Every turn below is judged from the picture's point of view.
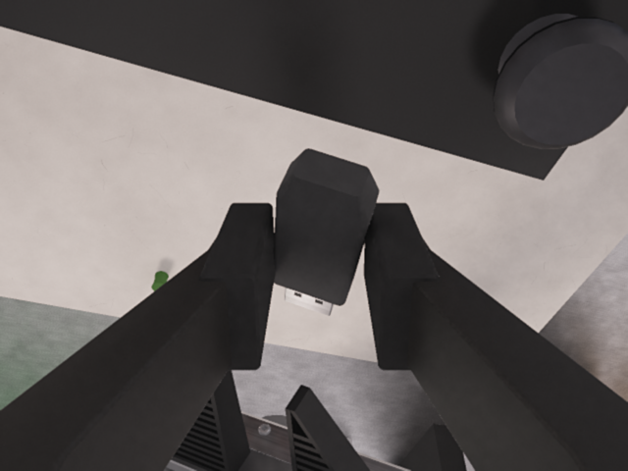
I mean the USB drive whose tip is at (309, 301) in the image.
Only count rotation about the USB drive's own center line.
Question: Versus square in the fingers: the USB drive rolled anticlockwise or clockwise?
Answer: clockwise
